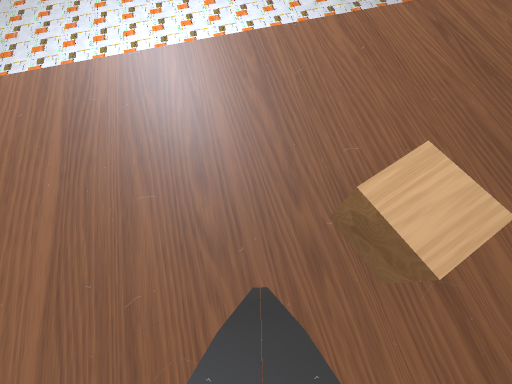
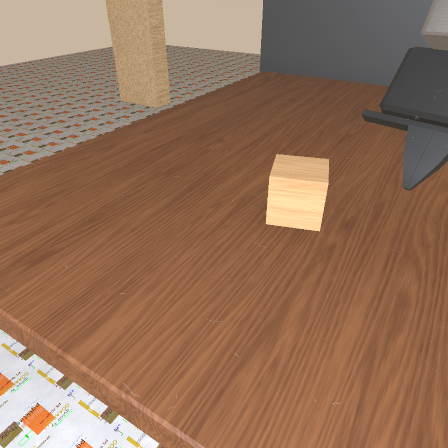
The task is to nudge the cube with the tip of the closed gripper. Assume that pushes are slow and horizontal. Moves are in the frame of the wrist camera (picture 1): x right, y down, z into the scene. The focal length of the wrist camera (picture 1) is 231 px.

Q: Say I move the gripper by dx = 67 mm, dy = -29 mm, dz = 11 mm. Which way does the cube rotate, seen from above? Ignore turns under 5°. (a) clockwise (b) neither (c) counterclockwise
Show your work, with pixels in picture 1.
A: The push goes from (260, 290) to (398, 219).
In picture 1, it goes mostly right.
The center of mass is at (403, 217). Projected to the push's height, it's at (426, 205).
The push's line passes through the center of mass.
Pushing right, through the center of mass, slides it with almost no turn.
Answer: b

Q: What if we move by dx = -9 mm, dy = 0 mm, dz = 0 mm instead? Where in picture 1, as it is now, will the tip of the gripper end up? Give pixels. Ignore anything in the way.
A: (239, 290)

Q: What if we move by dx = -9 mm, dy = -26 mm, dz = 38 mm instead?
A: (243, 219)

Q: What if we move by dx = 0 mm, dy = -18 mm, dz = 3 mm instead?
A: (260, 247)

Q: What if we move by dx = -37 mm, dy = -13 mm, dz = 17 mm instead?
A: (186, 250)

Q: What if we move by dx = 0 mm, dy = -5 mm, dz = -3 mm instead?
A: (260, 280)

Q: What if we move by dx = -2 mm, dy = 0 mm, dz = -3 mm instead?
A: (254, 294)

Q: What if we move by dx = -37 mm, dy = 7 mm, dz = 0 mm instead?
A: (175, 307)
